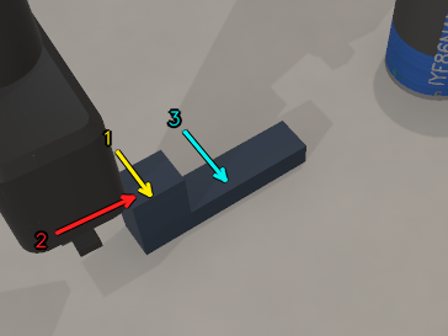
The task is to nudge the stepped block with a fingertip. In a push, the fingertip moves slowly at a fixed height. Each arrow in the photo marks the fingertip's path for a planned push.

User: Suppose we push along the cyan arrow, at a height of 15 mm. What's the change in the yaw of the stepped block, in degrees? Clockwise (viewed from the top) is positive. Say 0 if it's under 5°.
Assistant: 23
